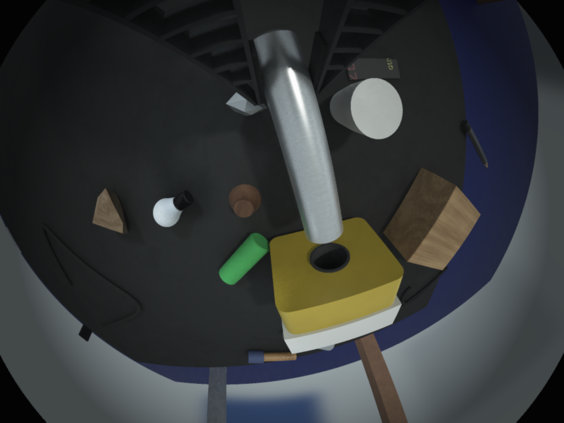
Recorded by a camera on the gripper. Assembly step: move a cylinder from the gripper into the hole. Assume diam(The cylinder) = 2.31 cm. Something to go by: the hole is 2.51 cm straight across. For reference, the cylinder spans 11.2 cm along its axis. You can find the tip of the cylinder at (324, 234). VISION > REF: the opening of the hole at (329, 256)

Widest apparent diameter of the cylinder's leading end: 31 px
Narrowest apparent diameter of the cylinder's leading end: 18 px
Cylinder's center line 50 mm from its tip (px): (306, 152)
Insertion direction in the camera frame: [0.21, 0.85, 0.49]
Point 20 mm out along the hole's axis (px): (327, 233)
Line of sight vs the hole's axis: 46°
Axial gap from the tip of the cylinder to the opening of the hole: 24.1 mm
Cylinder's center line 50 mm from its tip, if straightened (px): (314, 152)
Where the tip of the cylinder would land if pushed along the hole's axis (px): (327, 261)
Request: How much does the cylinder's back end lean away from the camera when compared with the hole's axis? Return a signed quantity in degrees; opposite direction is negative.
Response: 2
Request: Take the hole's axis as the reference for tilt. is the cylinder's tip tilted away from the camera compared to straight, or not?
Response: no
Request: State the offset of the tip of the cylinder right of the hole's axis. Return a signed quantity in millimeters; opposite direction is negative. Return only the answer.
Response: -1.9
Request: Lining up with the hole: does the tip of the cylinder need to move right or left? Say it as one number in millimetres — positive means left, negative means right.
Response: -1.9
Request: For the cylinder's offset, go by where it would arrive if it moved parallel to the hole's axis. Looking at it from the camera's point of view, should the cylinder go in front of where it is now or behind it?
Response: behind
